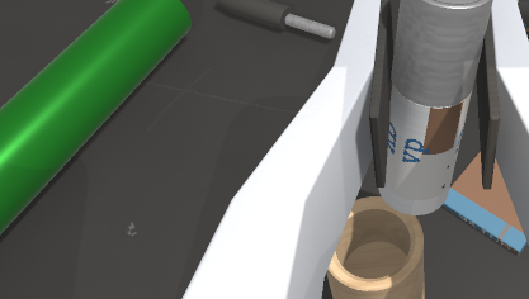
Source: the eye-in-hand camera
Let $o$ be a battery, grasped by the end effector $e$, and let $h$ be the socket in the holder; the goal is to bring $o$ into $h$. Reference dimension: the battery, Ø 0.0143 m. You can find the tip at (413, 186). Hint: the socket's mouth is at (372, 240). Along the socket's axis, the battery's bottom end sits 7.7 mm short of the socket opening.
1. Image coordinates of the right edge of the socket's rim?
(410, 236)
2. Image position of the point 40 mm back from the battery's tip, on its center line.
(440, 30)
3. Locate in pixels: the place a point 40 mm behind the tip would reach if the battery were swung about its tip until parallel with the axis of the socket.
(408, 46)
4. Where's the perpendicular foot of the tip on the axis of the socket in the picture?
(370, 220)
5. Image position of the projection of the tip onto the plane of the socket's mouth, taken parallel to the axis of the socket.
(414, 206)
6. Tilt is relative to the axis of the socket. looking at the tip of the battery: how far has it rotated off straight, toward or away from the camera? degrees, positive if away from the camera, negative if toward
-5°
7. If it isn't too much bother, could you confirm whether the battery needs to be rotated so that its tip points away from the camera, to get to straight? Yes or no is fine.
Yes
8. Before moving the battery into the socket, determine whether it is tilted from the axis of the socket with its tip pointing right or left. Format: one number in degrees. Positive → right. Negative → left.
-8
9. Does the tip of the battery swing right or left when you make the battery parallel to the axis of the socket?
right
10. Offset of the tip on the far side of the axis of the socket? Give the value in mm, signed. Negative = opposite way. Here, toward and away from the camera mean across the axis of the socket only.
7
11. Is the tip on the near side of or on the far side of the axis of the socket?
far side
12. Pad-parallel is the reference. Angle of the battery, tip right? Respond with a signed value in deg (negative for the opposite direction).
-7
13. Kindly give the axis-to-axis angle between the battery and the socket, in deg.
9°
